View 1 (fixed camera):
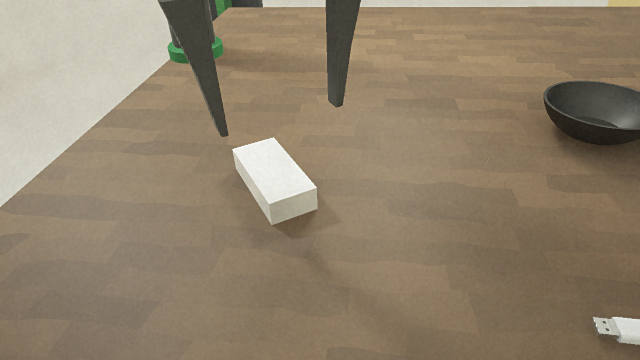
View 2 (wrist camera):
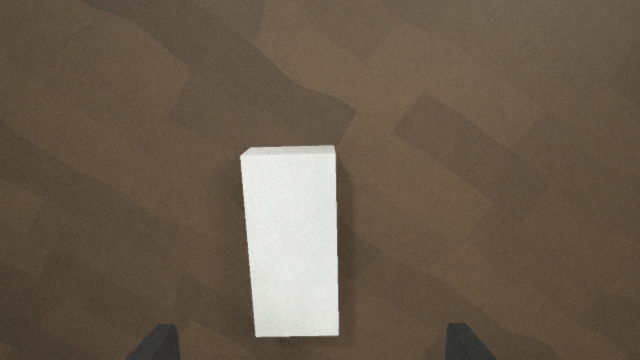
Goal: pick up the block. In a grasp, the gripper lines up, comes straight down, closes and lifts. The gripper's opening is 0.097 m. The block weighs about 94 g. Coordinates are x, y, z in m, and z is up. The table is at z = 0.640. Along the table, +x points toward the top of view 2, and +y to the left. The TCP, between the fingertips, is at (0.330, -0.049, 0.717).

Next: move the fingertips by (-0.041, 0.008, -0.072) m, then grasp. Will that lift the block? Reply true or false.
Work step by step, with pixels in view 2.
Open fingertips: (219, 317) and (384, 317)
Their height above the table: 0.005 m
Way in: clear.
The fingers overlap it by 0.019 m from their tips.
Width at the pads: 0.043 m
Once gripped, the pads press on it head-on.
Weight: about 94 g
Center of mass: (294, 241), 0.048 m horizontally from the middle of where it's gripped
The pads can hold that.
Answer: true

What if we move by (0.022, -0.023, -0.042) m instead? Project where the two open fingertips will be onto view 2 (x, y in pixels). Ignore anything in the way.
(259, 239) and (470, 238)

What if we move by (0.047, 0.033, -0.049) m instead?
(138, 183) and (347, 181)

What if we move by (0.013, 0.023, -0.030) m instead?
(149, 268) and (371, 267)

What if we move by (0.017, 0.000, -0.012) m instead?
(187, 282) and (439, 280)
